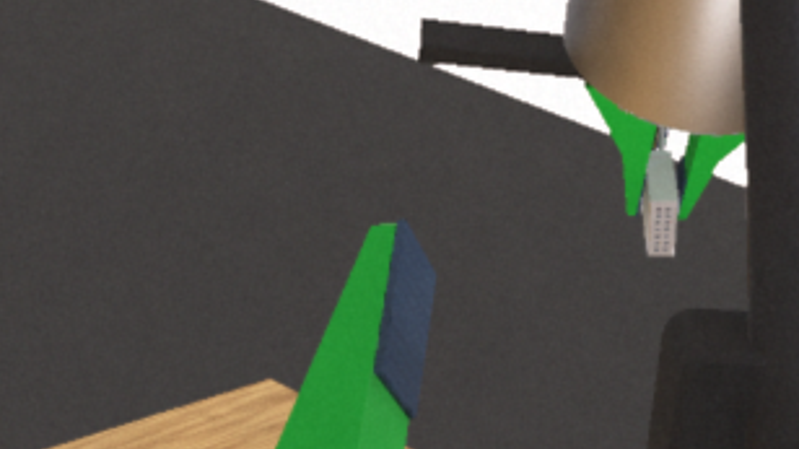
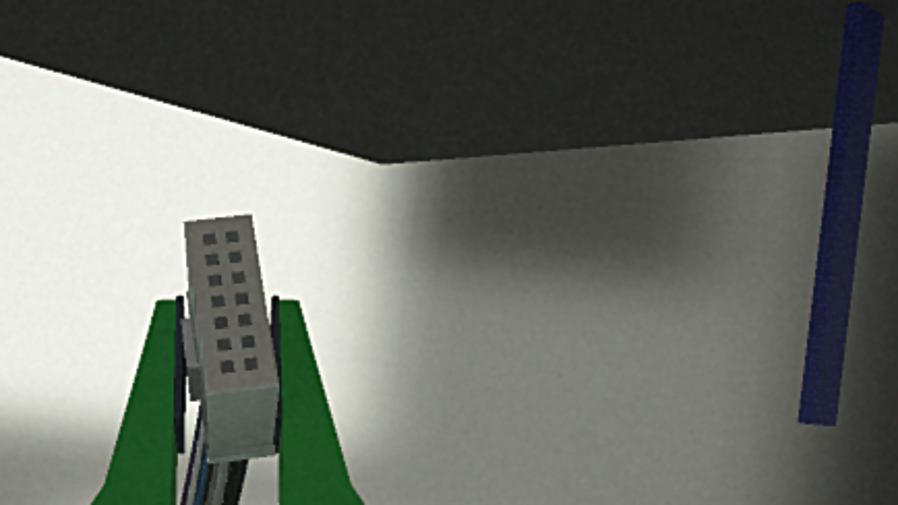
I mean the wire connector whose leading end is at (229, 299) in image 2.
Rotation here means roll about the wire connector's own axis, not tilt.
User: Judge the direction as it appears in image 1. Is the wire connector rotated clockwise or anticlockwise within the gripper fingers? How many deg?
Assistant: Anticlockwise, 7.4°
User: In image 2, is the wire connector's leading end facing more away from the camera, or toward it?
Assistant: Toward
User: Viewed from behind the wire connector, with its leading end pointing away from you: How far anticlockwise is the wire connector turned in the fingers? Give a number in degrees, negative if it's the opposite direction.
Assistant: -7.4
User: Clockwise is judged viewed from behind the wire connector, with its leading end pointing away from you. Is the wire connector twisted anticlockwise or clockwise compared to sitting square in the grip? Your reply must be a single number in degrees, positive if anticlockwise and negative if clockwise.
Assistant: -7.4
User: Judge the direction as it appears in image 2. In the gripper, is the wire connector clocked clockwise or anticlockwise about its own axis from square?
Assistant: Anticlockwise
